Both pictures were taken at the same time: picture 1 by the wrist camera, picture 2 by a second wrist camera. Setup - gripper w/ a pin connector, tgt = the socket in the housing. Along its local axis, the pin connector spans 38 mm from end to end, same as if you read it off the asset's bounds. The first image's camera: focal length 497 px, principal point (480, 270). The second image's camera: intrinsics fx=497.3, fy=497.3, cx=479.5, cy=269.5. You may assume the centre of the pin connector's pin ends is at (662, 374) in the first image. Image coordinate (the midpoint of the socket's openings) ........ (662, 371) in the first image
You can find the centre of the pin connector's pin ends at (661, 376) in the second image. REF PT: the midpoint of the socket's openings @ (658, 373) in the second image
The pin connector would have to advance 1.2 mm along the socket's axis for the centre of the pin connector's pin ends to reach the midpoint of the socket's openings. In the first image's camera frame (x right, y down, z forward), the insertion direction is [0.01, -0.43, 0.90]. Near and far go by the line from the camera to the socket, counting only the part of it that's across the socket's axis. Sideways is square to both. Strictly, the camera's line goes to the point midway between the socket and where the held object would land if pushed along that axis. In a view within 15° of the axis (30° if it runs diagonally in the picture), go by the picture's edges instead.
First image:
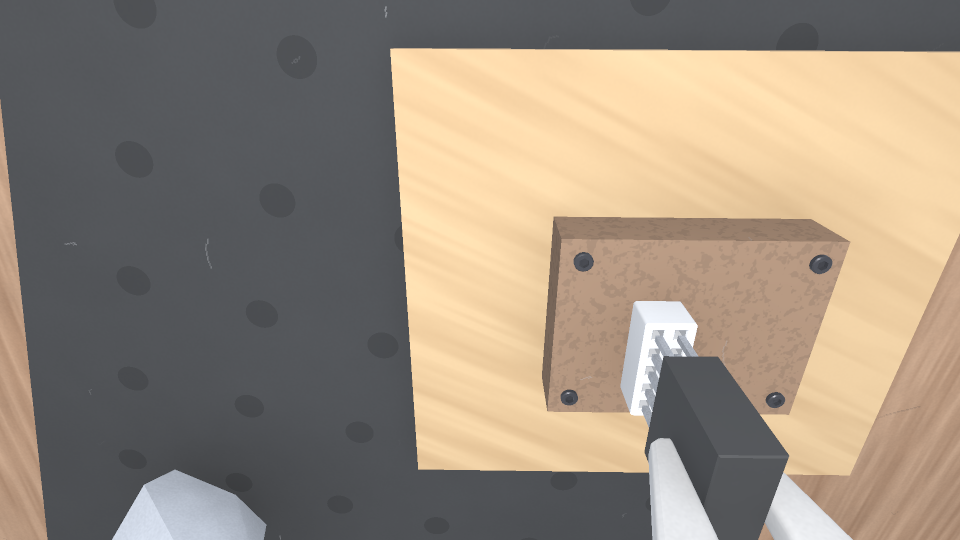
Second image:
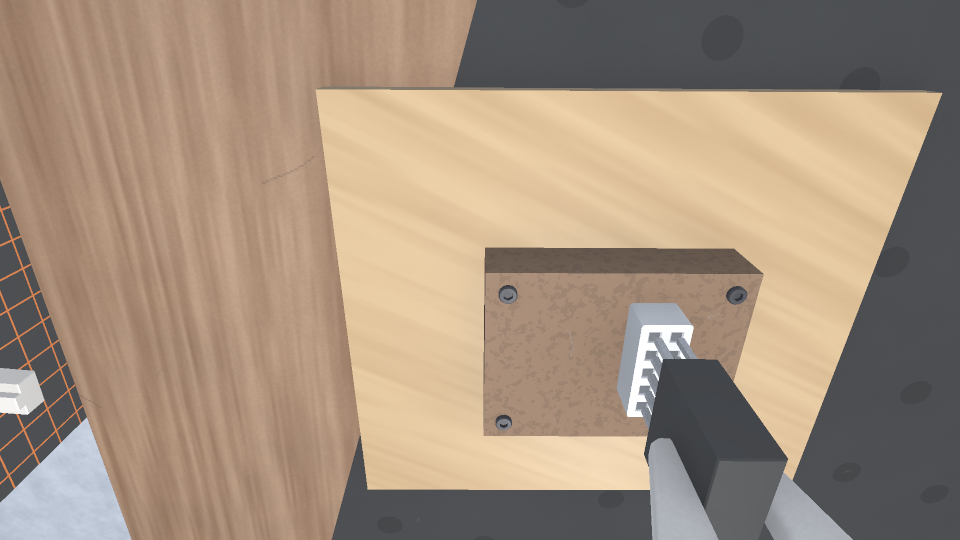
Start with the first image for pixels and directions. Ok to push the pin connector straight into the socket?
Yes. It's lined up and straight, so slide it straight in.
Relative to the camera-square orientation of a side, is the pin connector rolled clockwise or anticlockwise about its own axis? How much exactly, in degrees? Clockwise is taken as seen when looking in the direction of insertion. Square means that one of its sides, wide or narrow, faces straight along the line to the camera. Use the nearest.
30 degrees clockwise
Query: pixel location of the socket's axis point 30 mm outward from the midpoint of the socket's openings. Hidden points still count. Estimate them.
(714, 472)
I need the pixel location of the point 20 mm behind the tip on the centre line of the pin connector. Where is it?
(694, 436)
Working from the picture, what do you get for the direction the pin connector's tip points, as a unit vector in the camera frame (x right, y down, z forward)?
[0.01, -0.43, 0.90]
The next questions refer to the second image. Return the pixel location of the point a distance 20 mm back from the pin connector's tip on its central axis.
(694, 439)
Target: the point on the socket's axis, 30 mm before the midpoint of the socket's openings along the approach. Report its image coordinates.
(711, 474)
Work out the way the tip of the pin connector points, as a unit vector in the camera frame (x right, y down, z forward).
[0.01, -0.43, 0.90]
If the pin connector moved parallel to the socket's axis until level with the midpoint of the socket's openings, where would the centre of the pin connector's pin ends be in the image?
(660, 373)
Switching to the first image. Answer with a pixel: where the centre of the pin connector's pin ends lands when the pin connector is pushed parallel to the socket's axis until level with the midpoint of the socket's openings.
(660, 371)
